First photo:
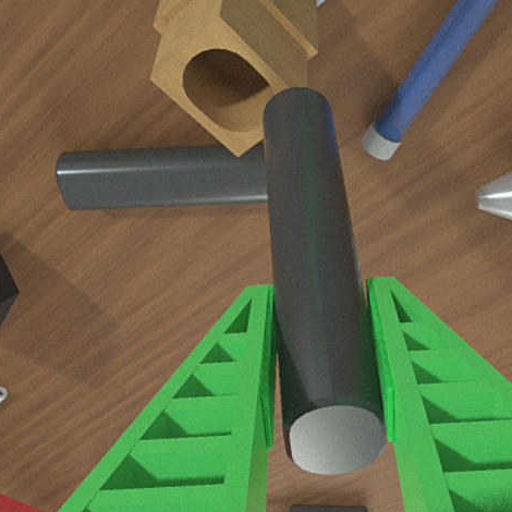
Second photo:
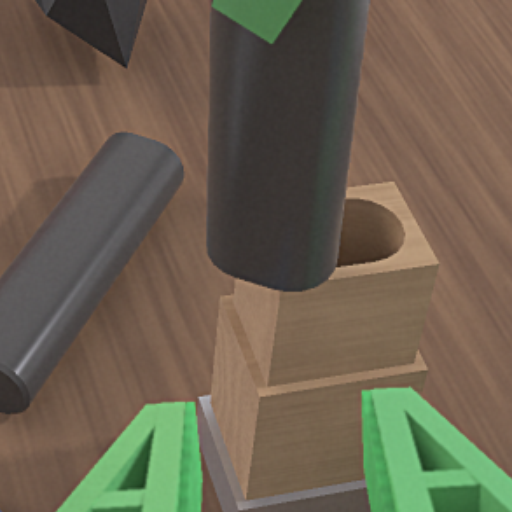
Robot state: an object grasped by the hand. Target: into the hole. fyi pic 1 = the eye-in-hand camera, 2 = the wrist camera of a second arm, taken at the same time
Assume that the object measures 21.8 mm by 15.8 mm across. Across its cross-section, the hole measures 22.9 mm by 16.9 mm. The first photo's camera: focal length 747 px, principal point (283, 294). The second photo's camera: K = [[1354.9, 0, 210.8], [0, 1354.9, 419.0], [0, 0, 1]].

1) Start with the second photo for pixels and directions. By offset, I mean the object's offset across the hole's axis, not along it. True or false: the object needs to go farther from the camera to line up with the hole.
True
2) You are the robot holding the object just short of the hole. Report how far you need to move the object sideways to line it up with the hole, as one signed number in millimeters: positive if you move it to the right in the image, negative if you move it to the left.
+10.8 mm
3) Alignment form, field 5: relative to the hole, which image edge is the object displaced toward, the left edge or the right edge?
Left edge
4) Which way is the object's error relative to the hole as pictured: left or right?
Left
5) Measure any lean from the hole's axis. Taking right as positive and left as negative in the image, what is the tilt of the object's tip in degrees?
2°
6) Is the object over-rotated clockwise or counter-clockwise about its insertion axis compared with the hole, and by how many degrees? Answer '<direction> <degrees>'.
clockwise 37
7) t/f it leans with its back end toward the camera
true
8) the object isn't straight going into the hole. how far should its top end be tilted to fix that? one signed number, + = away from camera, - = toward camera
+4°
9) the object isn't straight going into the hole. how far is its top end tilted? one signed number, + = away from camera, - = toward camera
-4°
